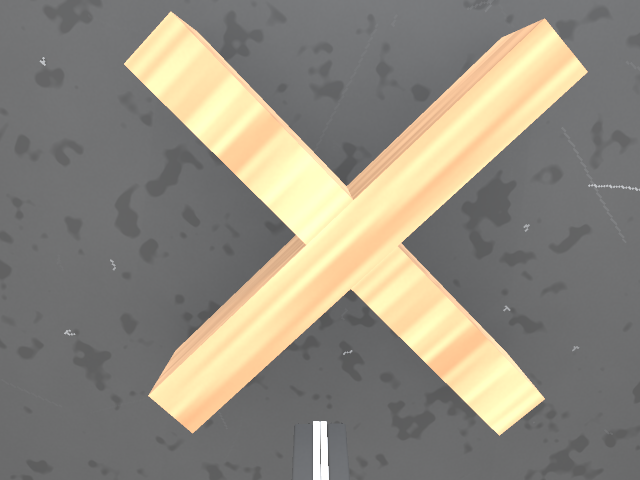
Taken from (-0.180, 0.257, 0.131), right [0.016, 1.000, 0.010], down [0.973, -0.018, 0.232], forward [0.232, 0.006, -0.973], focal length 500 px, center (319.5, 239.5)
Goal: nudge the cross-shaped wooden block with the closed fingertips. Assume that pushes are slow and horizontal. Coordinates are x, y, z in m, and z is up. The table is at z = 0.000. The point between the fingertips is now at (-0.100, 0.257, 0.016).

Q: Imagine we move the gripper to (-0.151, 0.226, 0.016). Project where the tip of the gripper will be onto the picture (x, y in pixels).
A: (184, 248)

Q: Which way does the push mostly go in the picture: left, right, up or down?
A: up

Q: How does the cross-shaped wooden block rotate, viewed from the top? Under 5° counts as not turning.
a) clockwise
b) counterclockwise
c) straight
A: a
